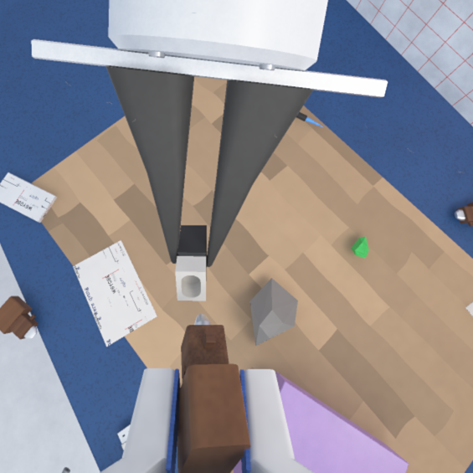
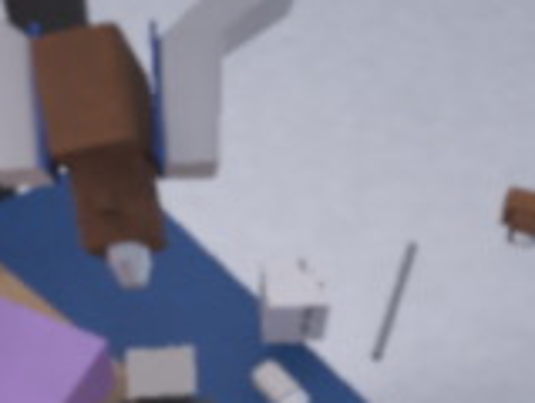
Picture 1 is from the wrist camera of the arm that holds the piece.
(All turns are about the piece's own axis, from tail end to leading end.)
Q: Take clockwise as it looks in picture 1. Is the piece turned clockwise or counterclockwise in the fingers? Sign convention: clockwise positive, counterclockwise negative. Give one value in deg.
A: 11
